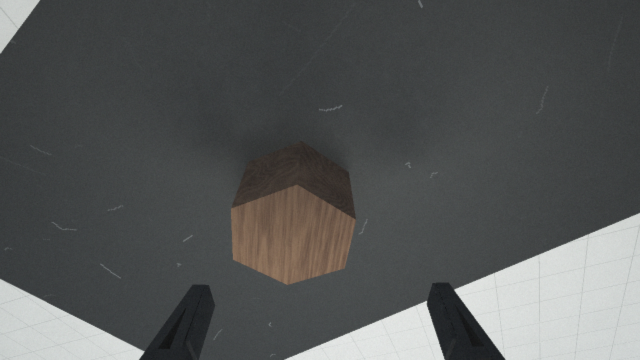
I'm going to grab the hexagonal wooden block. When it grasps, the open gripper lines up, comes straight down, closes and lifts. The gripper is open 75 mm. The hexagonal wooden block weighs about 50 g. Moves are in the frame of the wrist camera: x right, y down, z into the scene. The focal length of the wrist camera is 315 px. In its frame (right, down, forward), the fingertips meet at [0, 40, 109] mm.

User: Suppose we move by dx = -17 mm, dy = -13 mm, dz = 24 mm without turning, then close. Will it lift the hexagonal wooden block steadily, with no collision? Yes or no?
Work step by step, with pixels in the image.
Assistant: Open fingertips: [191, 244] and [368, 242]
Their height above the table: 40 mm
Way in: clear.
Between the pads: nothing. They close 2 mm short of it.
Answer: No
